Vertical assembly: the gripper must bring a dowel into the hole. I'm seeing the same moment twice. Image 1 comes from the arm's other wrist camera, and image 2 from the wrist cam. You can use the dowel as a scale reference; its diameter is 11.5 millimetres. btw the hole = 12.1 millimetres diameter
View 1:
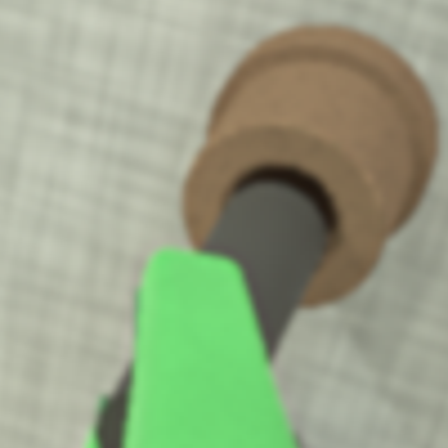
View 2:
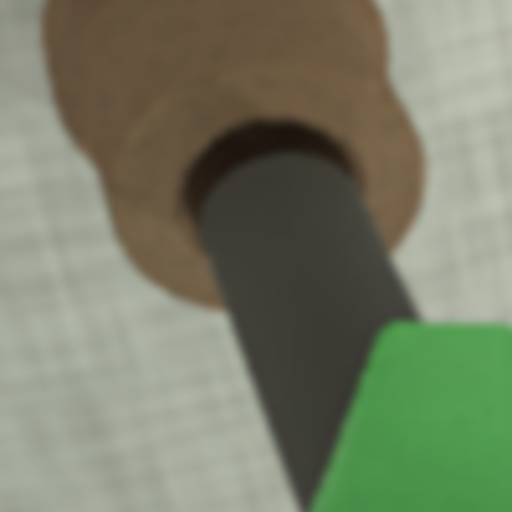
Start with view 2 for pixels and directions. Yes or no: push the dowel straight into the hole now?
Yes. It's lined up and straight, so slide it straight in.
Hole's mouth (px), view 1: [281, 219]
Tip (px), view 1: [273, 233]
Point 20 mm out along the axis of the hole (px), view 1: [231, 312]
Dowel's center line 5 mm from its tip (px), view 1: [261, 255]
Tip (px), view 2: [282, 221]
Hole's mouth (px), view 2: [271, 195]
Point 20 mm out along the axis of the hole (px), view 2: [345, 372]
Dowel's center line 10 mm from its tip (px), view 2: [318, 308]
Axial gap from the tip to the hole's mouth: 3.2 mm
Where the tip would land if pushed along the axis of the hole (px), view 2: [272, 195]
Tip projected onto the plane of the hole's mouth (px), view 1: [280, 219]
